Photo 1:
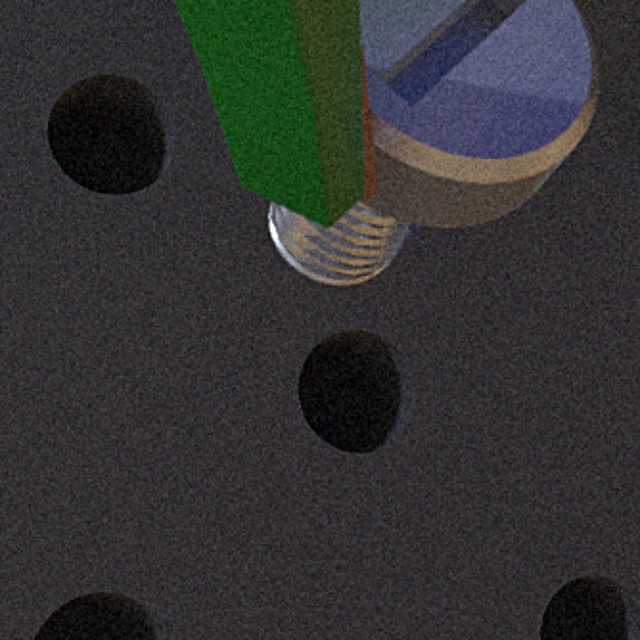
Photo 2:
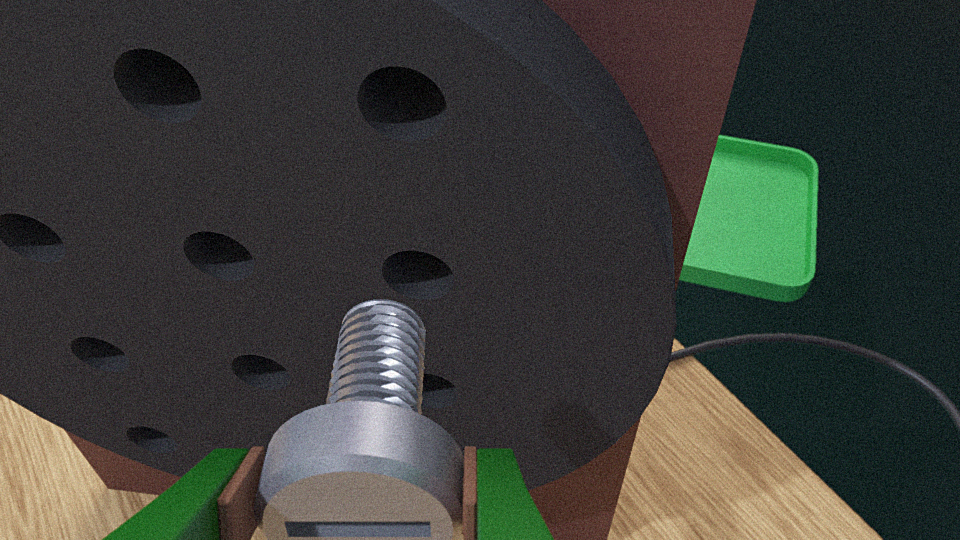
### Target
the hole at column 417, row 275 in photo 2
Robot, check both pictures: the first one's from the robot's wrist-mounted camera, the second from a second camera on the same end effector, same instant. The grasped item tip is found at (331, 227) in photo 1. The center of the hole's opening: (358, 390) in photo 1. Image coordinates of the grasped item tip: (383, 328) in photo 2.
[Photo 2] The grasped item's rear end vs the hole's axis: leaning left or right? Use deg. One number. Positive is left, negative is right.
-6
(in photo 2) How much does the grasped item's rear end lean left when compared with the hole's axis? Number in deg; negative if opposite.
-6
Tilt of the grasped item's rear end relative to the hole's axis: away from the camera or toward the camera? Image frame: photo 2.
Toward
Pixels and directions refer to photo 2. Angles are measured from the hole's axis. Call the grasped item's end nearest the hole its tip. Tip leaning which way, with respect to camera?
Away from the camera.
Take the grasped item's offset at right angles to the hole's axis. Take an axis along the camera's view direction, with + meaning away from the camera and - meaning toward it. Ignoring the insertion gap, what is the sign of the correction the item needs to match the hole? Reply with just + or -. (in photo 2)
+
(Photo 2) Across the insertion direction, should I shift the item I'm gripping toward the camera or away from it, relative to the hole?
I should shift it away from the camera.
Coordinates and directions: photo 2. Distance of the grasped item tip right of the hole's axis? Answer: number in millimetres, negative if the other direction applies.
-4.1
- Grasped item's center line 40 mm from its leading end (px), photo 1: (455, 41)
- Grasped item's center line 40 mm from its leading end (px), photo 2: (359, 519)
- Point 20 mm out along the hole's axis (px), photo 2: (400, 346)
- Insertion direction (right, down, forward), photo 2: [0.13, -0.73, 0.67]
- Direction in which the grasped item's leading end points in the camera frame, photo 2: [0.00, -0.63, 0.78]
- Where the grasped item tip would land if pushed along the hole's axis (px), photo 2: (414, 215)
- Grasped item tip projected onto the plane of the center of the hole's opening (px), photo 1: (260, 285)
